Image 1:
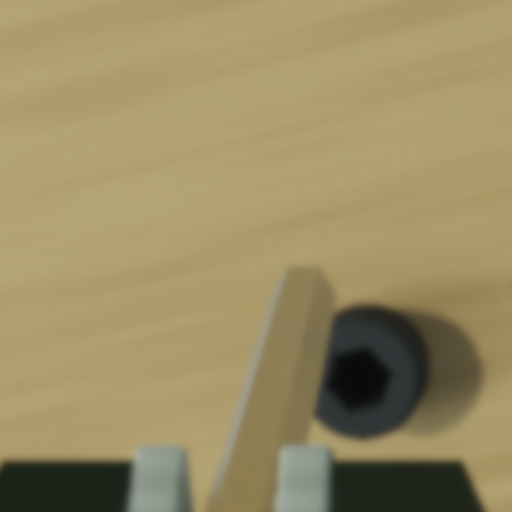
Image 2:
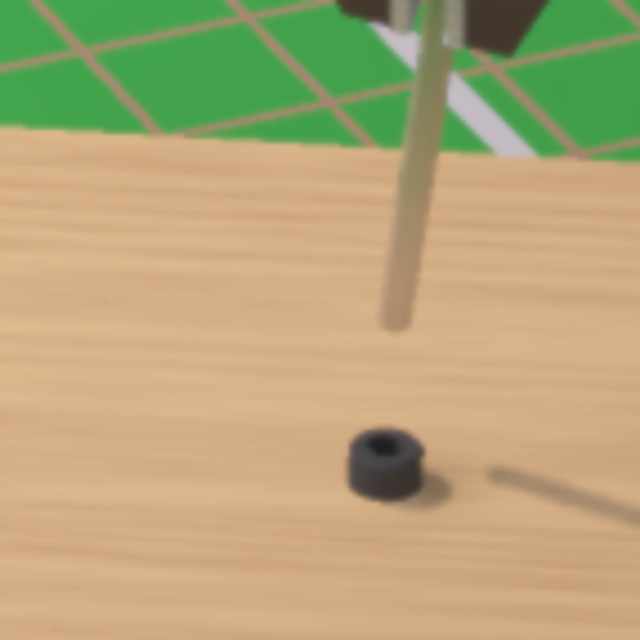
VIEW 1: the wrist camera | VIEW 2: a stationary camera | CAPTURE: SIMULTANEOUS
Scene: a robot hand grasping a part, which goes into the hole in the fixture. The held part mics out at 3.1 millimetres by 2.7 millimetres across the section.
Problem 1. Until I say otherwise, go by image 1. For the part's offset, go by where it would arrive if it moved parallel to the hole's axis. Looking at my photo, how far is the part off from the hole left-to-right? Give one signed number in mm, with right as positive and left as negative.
-1 mm
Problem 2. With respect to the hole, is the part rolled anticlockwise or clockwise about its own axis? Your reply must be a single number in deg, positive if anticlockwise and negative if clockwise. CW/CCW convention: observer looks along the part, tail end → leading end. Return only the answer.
-14.1
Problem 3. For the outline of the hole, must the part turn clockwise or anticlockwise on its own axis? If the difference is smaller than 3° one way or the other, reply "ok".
Anticlockwise
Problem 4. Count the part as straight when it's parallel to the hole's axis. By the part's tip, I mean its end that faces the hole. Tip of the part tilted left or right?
Left
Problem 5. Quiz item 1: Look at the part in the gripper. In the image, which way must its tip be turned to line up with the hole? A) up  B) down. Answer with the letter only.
B
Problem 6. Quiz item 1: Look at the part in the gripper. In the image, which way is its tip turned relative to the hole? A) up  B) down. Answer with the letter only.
A
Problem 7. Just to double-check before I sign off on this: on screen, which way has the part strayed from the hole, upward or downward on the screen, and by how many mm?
Upward, 6 mm
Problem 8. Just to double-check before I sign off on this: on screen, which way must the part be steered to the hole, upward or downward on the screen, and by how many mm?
Downward, 6 mm
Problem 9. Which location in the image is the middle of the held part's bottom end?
(304, 293)
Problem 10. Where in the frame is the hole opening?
(359, 379)
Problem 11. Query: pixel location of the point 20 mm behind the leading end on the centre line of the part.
(275, 407)
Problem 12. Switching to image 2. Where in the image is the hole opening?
(386, 445)
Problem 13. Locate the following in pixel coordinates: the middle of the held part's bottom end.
(393, 324)
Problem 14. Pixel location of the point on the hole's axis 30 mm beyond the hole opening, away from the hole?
(406, 150)
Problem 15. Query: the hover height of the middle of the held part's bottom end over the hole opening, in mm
9
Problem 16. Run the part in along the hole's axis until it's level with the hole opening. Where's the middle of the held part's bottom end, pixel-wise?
(387, 408)
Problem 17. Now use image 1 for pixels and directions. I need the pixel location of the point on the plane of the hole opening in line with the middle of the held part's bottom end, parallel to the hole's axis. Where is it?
(329, 266)
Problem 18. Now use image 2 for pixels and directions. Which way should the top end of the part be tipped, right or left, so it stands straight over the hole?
It should be tipped left.
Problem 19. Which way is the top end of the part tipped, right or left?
It's tipped right.
